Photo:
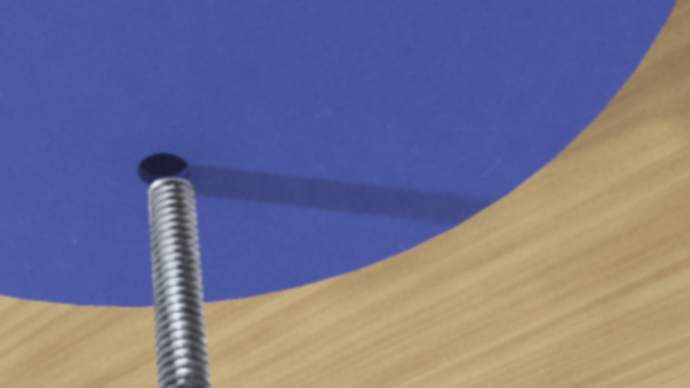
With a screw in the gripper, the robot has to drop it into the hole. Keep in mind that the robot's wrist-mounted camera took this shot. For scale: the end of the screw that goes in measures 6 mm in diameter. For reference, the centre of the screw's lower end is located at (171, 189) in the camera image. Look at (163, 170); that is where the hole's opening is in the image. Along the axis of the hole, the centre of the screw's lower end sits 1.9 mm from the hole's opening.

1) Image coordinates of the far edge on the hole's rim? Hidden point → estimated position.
(163, 188)
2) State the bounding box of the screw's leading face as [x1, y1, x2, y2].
[148, 175, 193, 203]
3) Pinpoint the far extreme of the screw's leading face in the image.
(170, 203)
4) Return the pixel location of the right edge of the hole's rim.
(189, 171)
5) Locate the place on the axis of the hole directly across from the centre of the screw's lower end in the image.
(163, 182)
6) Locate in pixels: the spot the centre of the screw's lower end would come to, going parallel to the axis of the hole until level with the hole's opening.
(171, 177)
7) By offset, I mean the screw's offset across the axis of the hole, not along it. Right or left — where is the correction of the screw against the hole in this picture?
Left
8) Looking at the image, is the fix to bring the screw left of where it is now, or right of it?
The fix is to bring it left.
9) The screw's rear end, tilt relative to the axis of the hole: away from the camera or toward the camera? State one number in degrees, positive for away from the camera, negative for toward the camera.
3
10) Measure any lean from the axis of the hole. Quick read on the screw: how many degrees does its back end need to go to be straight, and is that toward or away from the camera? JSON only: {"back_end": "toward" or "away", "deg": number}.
{"back_end": "toward", "deg": 3}
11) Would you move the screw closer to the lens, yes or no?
Yes
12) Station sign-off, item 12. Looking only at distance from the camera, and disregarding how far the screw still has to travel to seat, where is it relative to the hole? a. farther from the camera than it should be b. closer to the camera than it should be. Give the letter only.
a
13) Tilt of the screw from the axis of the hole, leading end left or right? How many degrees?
Left, 4°
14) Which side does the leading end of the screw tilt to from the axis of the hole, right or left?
Left
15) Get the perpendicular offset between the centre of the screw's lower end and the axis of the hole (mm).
2 mm
